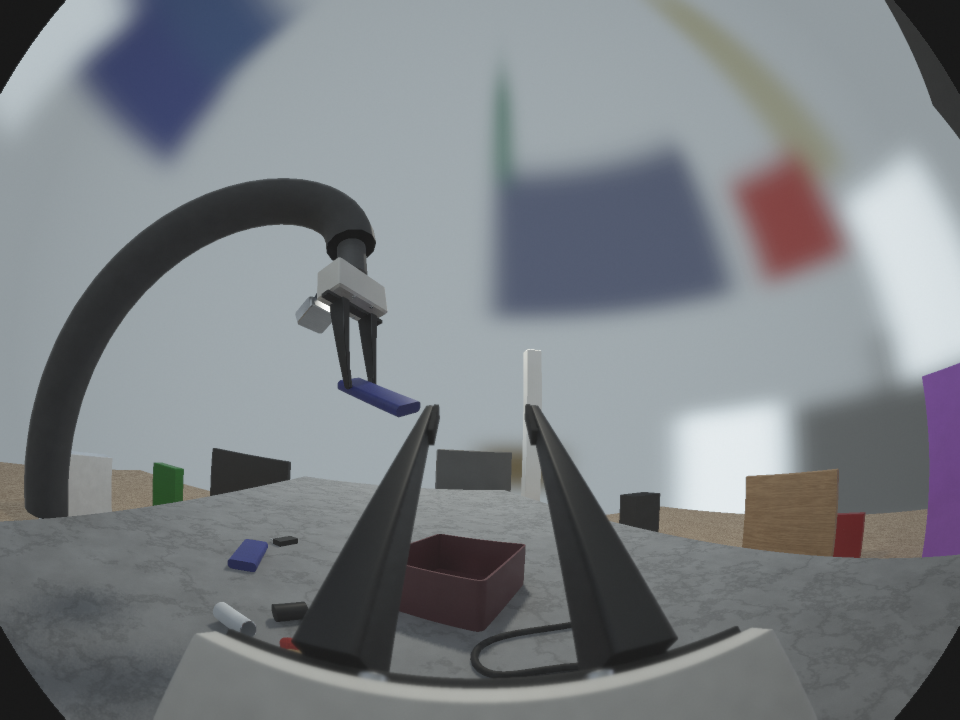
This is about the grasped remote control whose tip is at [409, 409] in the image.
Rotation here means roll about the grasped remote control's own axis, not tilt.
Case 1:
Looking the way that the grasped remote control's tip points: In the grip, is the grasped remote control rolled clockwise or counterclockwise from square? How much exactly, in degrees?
Clockwise, 19.6°
